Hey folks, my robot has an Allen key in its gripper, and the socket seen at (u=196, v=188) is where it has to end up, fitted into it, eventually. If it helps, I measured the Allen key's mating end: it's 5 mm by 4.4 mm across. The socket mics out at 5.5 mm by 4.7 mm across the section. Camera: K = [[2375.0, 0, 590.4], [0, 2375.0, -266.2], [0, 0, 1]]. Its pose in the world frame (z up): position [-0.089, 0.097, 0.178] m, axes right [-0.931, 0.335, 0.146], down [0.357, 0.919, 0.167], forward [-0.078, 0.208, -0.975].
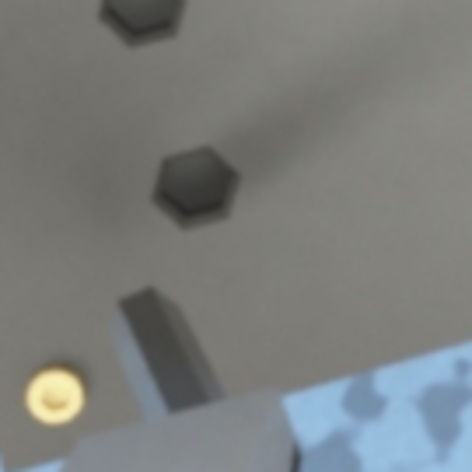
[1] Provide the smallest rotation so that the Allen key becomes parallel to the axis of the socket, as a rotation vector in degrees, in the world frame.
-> [2, 12, 0]
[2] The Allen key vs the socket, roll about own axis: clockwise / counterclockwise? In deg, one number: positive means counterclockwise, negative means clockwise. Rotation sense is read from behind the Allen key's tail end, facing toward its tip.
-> 4
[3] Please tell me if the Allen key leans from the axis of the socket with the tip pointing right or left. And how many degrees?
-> Left, 12°
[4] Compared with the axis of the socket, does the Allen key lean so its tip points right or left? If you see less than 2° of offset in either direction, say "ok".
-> Left
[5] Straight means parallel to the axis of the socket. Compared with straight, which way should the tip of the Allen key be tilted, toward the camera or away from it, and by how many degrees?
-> Toward the camera, 3°
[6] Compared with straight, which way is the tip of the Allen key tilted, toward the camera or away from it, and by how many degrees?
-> Away from the camera, 3°
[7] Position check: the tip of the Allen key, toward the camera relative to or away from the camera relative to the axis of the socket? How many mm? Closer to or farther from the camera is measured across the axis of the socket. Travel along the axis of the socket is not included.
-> Away, 5.0 mm
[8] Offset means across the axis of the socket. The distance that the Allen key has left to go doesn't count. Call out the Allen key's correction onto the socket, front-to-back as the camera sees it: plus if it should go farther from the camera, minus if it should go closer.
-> -5.0 mm
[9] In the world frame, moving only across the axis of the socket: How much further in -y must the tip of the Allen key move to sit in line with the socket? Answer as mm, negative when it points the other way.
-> 3.2
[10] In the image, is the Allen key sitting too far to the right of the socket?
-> No
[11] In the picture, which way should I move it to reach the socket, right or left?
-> right
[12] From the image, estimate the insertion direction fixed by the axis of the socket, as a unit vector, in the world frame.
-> [0.00, 0.00, -1.00]
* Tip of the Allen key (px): [144, 319]
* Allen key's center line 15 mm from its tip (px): [184, 404]
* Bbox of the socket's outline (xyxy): [161, 155, 230, 221]
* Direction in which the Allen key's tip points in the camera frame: [-0.35, -0.13, 0.93]
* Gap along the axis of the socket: 12.4 mm
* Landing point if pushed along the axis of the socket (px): [150, 251]
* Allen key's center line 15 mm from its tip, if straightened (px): [135, 416]
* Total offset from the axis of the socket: 5.8 mm
